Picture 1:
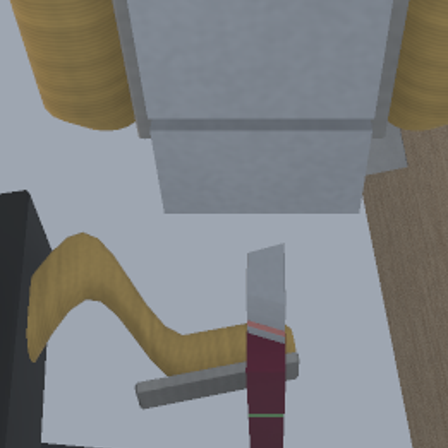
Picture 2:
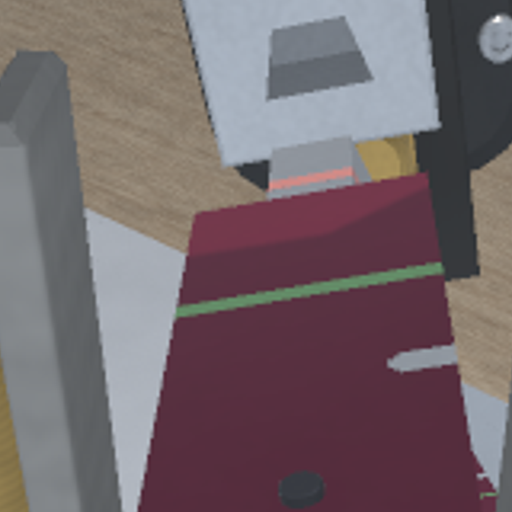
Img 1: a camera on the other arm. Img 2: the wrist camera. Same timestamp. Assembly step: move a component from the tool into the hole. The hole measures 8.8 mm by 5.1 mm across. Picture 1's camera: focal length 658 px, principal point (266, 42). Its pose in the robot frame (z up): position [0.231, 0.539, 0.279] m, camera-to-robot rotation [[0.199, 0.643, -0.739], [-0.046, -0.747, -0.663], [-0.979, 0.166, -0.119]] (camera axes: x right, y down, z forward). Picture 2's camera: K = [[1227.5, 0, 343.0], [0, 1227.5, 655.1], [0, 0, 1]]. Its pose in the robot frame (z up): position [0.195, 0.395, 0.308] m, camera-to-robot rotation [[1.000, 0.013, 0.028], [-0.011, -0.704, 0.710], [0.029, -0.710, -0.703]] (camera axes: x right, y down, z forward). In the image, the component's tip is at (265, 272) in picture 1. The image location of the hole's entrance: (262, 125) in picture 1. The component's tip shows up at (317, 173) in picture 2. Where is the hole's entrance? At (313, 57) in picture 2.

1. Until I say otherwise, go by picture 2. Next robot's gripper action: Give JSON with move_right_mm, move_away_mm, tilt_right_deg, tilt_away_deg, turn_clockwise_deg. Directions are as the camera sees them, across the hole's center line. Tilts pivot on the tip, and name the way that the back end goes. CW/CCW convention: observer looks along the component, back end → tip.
{"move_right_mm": -0.3, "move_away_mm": -0.2, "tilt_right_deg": 0, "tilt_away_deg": 0, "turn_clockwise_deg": 0}
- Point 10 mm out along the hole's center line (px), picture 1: (262, 195)
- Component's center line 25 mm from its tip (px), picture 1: (266, 370)
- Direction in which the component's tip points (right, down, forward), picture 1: [0.00, -0.75, -0.66]
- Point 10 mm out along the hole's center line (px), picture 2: (313, 99)
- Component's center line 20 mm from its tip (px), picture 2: (315, 318)
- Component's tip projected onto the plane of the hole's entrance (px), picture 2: (318, 60)
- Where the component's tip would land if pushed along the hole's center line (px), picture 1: (265, 128)
